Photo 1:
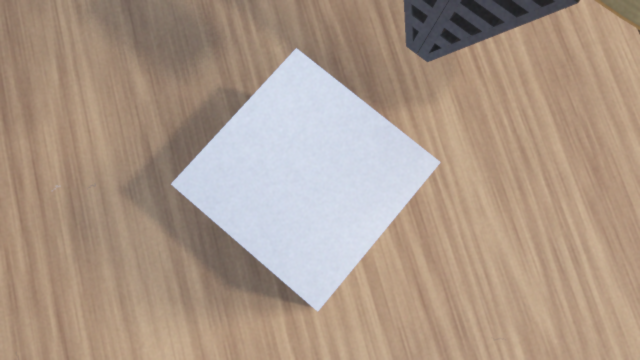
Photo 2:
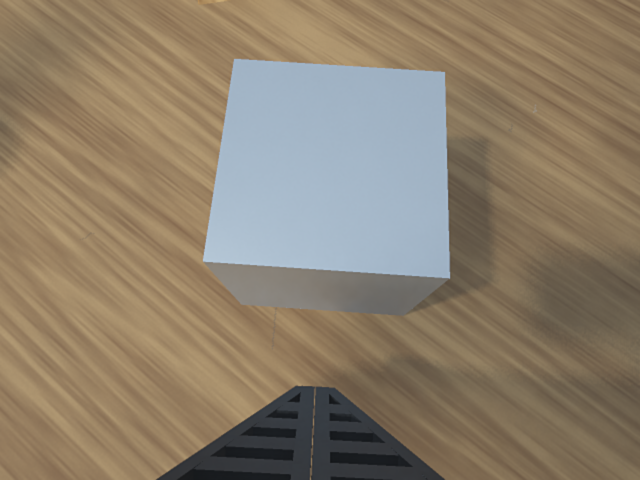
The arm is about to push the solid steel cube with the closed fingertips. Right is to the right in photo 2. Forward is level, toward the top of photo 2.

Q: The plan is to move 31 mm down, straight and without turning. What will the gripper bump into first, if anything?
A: Nothing
